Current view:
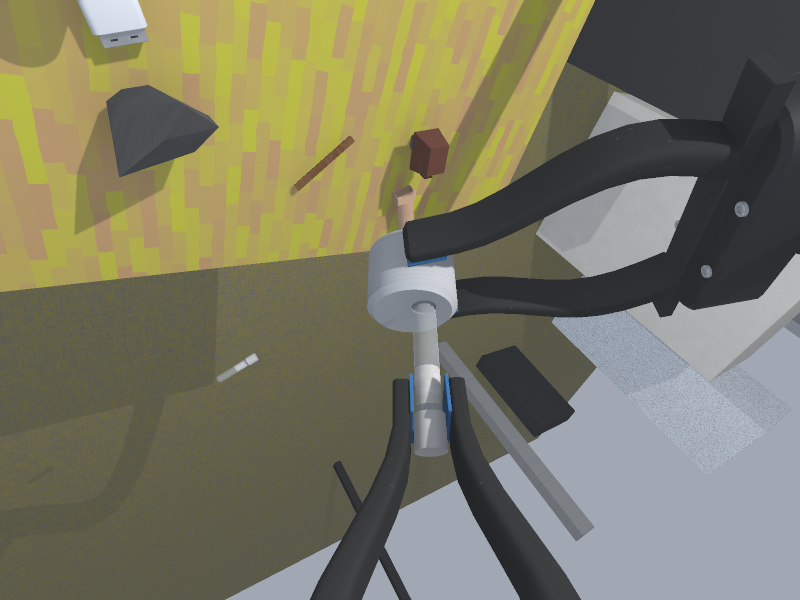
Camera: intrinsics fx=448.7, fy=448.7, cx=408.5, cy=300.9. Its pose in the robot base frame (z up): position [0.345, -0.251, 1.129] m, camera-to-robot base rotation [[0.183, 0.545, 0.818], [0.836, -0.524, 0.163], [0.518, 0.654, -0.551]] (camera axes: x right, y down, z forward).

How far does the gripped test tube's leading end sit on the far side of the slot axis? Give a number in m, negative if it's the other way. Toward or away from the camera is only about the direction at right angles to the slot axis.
-0.003

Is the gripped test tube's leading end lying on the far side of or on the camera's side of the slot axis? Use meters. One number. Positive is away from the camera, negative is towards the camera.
-0.003

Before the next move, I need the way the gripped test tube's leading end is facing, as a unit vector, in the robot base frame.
[0.00, 0.51, -0.86]

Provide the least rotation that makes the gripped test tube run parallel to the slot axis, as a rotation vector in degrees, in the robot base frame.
[0, 0, 0]

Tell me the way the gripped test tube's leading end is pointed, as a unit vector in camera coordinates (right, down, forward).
[-0.02, -0.83, 0.56]

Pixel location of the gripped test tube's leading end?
(423, 305)

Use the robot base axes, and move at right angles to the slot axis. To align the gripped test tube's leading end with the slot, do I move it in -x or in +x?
+x

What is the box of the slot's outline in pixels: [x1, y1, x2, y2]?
[411, 300, 436, 314]

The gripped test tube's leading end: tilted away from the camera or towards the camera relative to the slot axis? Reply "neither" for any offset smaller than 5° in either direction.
neither

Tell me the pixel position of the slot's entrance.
(423, 307)

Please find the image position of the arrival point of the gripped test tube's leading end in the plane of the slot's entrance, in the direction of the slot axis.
(423, 303)

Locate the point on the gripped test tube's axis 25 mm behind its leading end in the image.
(426, 366)
